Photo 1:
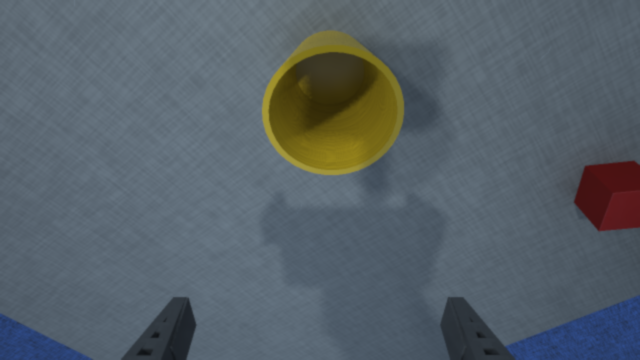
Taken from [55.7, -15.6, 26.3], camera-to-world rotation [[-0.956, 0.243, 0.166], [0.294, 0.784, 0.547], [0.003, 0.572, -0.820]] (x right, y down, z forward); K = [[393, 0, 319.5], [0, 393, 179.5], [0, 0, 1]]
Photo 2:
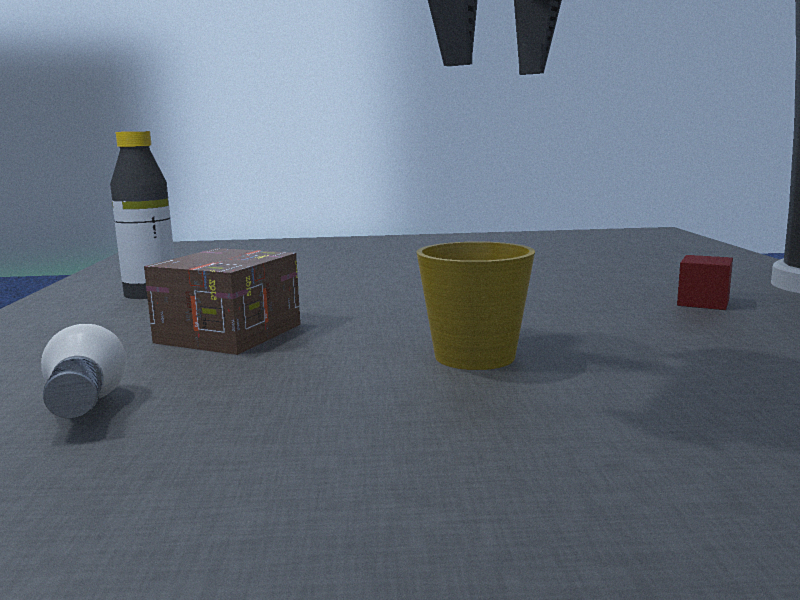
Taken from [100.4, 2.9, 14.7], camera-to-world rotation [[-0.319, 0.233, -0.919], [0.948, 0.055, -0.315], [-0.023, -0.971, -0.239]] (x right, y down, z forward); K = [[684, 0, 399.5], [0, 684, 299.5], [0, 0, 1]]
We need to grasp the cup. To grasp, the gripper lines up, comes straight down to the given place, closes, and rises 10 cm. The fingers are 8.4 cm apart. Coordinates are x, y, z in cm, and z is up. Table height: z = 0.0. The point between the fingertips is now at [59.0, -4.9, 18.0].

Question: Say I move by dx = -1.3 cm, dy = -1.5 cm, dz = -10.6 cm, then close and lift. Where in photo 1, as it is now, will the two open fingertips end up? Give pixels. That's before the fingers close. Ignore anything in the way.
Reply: [254, 119] and [412, 120]

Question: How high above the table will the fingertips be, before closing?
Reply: 7.5 cm

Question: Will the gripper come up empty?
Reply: Yes.
